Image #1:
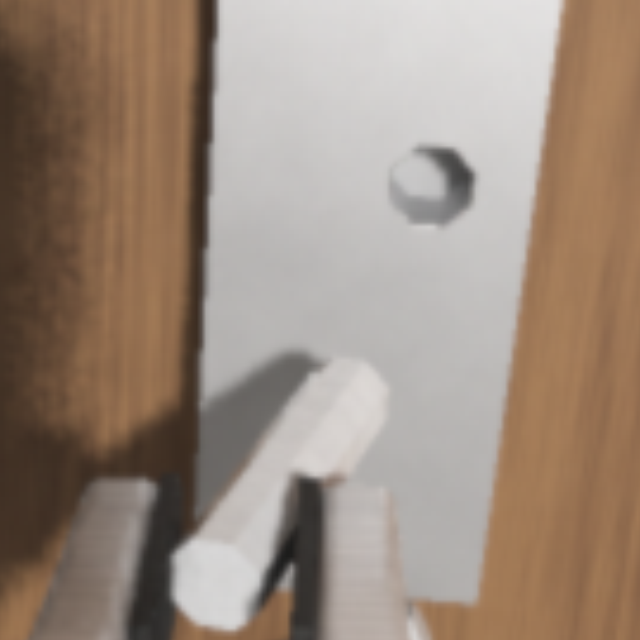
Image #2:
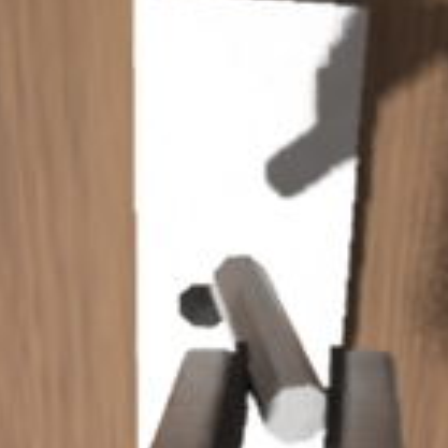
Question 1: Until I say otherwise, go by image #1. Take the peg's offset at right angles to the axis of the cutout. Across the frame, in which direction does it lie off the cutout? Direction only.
left
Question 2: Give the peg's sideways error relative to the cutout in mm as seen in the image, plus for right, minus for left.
-8.0 mm
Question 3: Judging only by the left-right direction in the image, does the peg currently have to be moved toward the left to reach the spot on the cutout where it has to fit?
No
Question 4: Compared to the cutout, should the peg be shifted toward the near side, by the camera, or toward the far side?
Toward the near side, 12.1 mm.
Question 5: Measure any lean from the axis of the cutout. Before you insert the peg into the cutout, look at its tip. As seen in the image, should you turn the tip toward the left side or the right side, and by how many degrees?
The left side, 17 degrees
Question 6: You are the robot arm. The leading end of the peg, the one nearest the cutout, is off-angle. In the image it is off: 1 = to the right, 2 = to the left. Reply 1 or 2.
1
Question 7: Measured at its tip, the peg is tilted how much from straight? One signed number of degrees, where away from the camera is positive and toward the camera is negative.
+2°
